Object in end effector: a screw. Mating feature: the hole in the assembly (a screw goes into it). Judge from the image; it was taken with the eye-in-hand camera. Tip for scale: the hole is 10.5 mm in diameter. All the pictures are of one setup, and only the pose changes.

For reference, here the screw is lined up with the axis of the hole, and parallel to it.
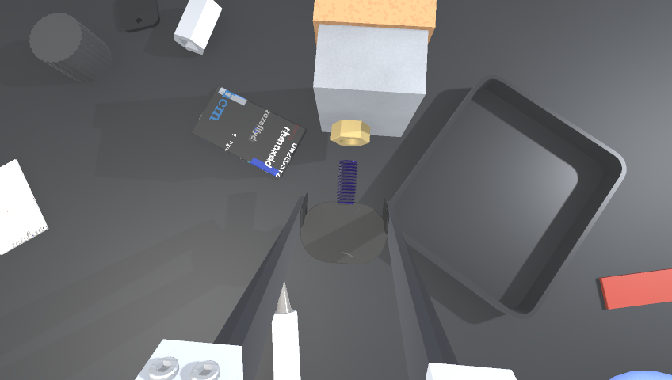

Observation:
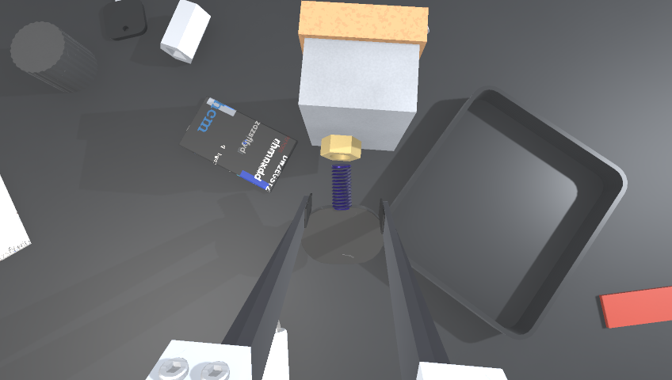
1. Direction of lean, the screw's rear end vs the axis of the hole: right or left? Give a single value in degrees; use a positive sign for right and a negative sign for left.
5.3
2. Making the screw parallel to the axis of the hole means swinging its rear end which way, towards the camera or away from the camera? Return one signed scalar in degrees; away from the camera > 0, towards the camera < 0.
-19.6
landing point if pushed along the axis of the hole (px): (341,156)
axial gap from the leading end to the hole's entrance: 4.1 mm

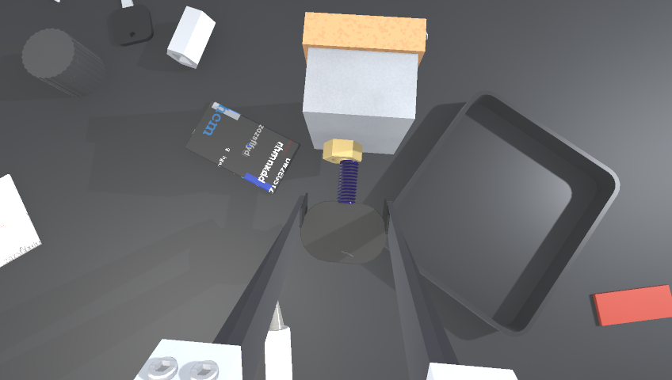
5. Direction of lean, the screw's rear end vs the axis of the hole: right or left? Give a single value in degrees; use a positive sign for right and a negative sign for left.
-0.6
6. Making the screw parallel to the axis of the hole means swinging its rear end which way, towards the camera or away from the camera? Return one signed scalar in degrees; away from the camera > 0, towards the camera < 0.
2.2
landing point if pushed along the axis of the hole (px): (349,160)
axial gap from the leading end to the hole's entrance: 0.7 mm

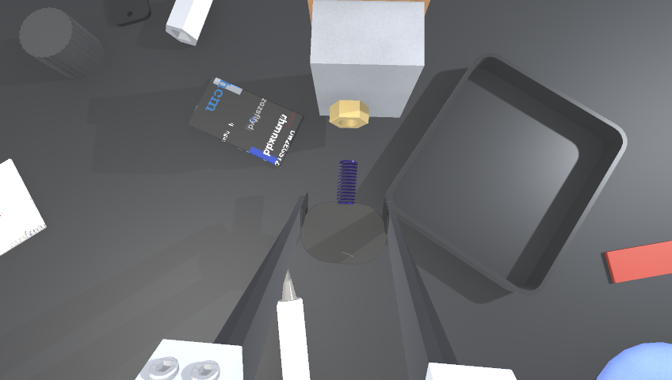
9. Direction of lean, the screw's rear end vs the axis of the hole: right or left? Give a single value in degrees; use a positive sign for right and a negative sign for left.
-2.4
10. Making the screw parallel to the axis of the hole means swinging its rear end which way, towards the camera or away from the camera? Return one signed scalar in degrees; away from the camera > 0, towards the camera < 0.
0.0
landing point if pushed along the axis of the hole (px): (349,125)
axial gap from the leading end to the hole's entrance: 19.4 mm

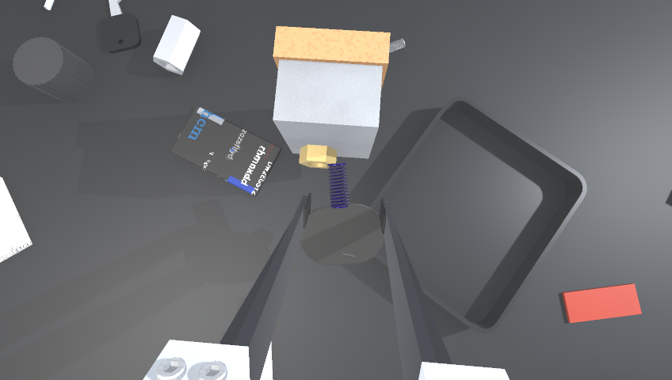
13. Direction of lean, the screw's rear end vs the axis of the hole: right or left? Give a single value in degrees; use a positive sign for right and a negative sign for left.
9.0
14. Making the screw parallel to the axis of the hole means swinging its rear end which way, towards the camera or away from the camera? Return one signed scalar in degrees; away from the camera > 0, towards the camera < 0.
-13.6
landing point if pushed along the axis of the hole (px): (337,160)
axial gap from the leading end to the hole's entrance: 1.4 mm

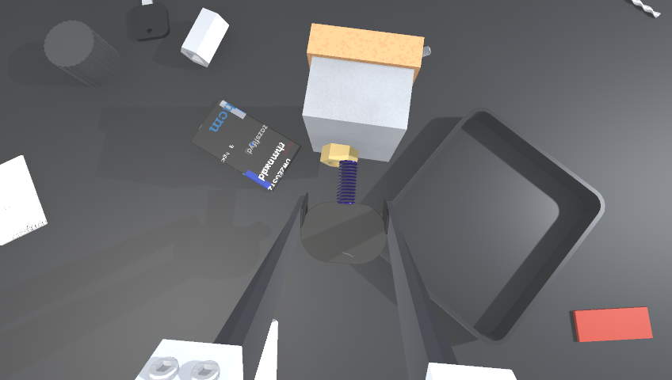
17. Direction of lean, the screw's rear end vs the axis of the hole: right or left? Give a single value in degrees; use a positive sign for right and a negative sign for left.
4.1
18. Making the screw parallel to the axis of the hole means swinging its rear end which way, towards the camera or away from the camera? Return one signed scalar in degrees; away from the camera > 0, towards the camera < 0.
-0.7
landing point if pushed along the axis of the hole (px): (348,161)
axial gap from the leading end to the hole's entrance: 0.5 mm

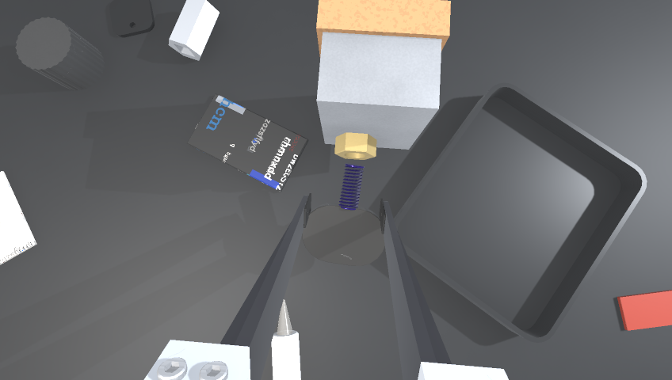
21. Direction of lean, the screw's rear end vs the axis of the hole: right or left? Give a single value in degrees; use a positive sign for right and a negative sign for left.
-4.6
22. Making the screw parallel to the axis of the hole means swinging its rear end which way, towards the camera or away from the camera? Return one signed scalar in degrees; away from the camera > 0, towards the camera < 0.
-16.5
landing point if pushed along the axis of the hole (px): (355,157)
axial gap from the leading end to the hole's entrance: 3.7 mm

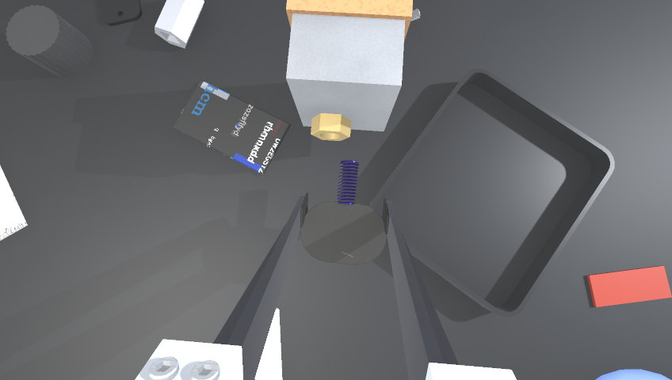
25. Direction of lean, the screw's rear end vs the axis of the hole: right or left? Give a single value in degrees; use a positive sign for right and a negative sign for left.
-0.8
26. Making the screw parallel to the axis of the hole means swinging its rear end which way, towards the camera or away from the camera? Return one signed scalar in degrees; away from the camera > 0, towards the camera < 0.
0.0
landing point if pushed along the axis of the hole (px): (351,139)
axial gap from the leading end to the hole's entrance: 11.7 mm
